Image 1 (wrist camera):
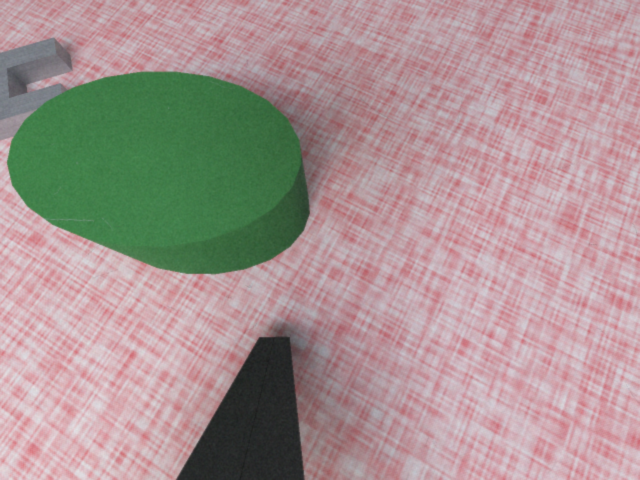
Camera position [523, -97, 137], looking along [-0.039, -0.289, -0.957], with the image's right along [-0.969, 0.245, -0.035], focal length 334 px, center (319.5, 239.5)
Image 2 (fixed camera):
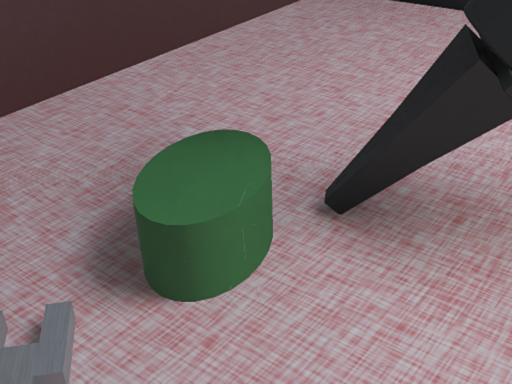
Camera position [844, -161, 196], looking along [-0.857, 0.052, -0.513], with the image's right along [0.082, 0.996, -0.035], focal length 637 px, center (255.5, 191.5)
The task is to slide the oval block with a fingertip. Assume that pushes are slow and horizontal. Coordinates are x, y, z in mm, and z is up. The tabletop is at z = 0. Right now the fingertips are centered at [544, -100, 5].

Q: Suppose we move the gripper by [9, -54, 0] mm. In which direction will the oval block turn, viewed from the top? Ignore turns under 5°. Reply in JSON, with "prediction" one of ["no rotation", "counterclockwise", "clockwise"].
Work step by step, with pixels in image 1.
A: The push goes from [276, 347] to [230, 222].
In image 1, it goes mostly up.
The center of mass is at [180, 181]. Projected to the push's height, it's at [197, 198].
The push's line passes right of the center of mass.
Pushing up, right of the center of mass, turns it counterclockwise.
Answer: {"prediction": "counterclockwise"}
